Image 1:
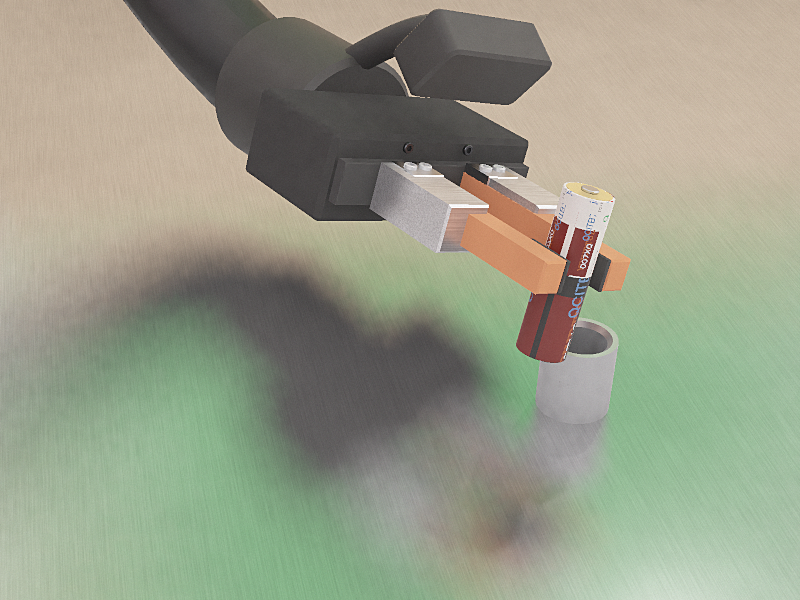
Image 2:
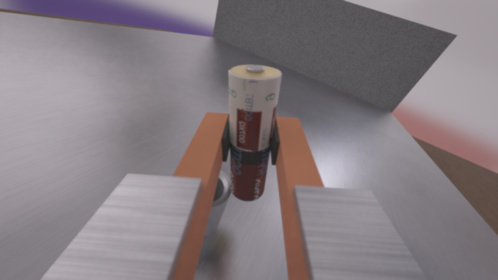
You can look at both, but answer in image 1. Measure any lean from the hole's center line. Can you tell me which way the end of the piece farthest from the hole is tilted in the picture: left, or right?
Right
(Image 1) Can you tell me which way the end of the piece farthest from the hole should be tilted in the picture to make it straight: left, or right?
Left
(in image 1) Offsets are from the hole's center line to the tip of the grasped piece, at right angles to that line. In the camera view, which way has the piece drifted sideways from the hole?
To the left
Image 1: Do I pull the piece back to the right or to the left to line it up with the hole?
right
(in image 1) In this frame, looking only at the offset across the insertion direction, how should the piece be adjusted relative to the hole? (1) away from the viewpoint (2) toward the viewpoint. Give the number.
1
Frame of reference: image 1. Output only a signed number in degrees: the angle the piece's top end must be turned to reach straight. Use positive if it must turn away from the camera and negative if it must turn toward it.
-12
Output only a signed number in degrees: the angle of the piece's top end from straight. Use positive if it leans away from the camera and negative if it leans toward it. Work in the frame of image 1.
12
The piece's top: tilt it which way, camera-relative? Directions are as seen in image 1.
Toward the camera.
